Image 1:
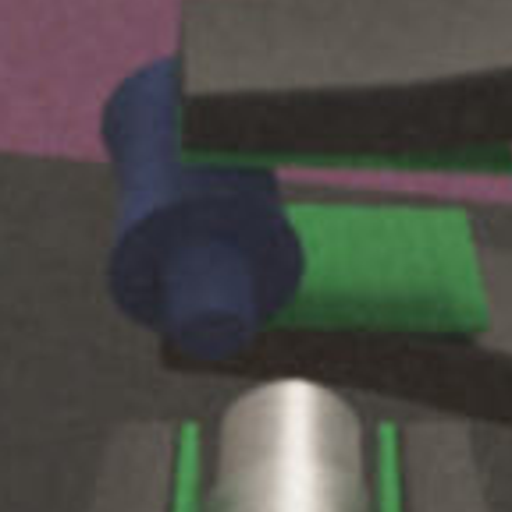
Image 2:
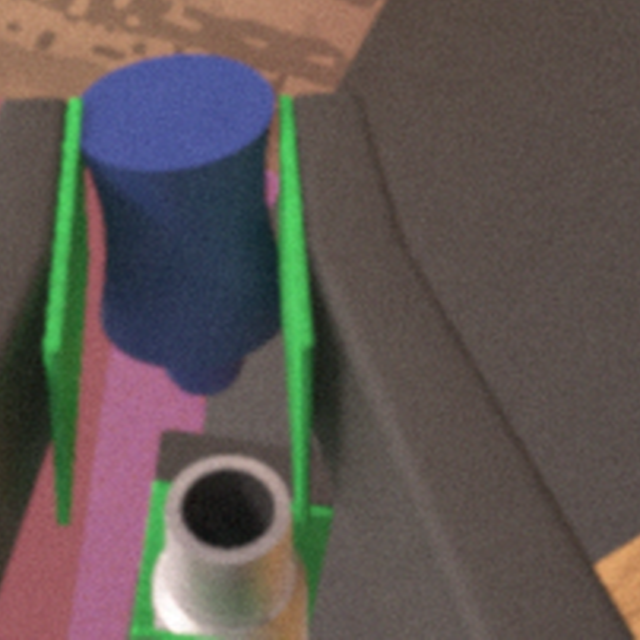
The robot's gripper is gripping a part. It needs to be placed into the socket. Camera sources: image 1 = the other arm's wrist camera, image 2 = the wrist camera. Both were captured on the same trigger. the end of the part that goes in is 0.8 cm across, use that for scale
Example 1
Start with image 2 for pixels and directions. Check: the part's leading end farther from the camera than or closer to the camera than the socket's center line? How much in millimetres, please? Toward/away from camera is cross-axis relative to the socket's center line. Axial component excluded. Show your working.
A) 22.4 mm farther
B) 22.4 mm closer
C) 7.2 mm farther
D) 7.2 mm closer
Image 2: tip at (205, 372), socket at (227, 508)
Image 1: tip at (214, 335), socket at (290, 434)
Let g be the gap along the axis, d the offset away from image 2's camera, and s the offset to the right in image 2
s ≈ -1.7 mm
In image 2 it looks 11.8 mm out along the axis: 0.62 g + 0.78 d + 0.01 s = 11.8
In image 1 it looks -7.0 mm across the axis (right is positive): -1.0 d - 0.09 s = -7.0
Solving: g = 10.1 mm, d = 7.2 mm
Answer: C
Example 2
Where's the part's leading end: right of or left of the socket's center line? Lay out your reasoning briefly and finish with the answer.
Tip at (205, 372), socket at (227, 508)
Gap along the axis ≈ 10.0 mm
Pushed straight in, it lands at (208, 445)
Its miss has a component of 17.5 px left
Scale that way ≈ 10.44 px/mm
Offset = 17.5 / 10.44 = 1.7 mm
Answer: left
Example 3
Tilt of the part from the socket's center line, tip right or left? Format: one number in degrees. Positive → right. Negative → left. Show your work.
Tip at (205, 372)
20 mm back along its center line: (183, 196)
If it were straight, that would be at (200, 213)
The difference has a component of 17.0 px left
At about 11.03 px/mm, that's 17.0 / 11.03 = 1.5 mm
Its tail end leans asin(1.5 / 20) = 4° that way, so its tip points right
Answer: 4
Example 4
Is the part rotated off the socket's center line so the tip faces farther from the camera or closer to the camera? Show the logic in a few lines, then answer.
If it were straight, the part would be seen about 42° from end-on
It's seen about 50° from end-on
Its tail end leans 50 - 42 = 8° farther from the camera, so its tip points closer to the camera
Answer: closer
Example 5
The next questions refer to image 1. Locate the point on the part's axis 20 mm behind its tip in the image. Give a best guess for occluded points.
(197, 185)
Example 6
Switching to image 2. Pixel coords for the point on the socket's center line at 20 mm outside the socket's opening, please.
(223, 355)
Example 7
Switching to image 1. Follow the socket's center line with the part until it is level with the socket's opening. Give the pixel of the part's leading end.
(208, 413)
